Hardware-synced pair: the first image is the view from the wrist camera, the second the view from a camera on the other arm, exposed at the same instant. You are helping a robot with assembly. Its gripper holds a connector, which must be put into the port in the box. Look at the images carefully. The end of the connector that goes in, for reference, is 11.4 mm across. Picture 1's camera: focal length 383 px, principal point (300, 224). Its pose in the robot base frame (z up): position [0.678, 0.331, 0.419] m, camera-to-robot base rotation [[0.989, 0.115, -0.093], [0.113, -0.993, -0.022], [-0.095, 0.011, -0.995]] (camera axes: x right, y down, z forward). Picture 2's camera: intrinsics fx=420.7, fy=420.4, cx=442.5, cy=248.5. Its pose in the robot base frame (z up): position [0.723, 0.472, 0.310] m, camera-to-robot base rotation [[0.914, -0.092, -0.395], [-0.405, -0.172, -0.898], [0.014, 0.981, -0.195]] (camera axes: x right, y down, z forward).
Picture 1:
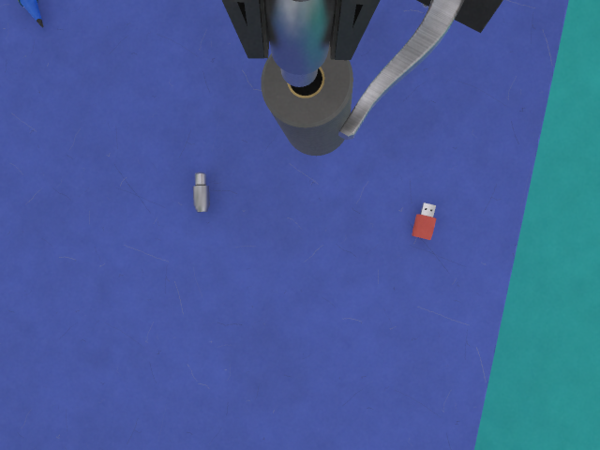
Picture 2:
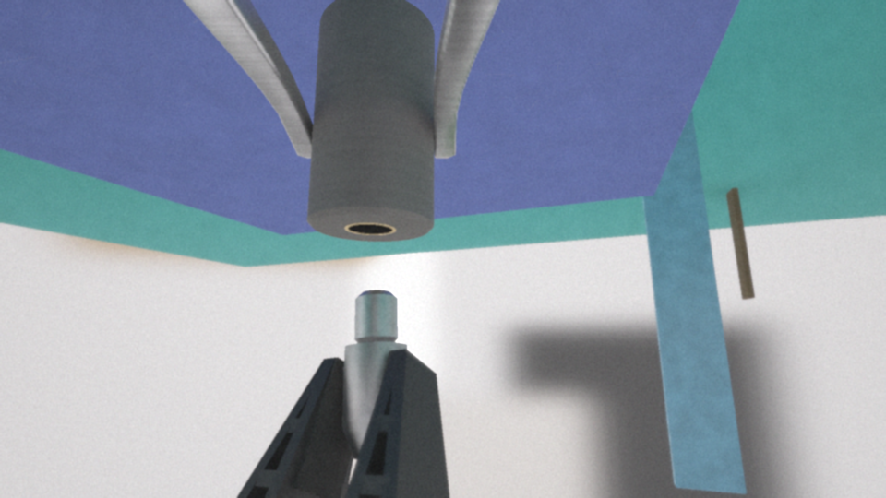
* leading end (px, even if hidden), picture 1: (299, 72)
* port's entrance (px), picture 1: (305, 79)
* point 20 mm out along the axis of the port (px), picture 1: (299, 54)
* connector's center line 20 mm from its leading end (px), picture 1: (299, 34)
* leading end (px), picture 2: (376, 292)
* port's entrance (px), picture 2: (370, 229)
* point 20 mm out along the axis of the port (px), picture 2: (368, 304)
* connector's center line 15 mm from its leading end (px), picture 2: (376, 349)
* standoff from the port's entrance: 17 mm
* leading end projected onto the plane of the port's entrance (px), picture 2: (378, 232)
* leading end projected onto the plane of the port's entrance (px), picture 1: (304, 90)
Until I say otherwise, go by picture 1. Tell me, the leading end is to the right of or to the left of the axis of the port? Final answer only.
left
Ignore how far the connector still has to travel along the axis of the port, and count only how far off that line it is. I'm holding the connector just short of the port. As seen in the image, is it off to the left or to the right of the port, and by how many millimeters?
To the left, 1 mm
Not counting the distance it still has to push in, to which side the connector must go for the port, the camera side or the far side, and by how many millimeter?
To the far side, 4 mm.
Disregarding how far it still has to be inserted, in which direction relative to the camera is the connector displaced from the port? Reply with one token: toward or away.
toward
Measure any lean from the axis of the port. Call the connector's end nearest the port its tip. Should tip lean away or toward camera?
away
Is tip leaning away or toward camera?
toward
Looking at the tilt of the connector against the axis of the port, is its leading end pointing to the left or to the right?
left
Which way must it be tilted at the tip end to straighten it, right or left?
right
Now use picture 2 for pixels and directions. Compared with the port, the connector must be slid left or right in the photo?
Left
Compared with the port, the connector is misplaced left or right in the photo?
Right
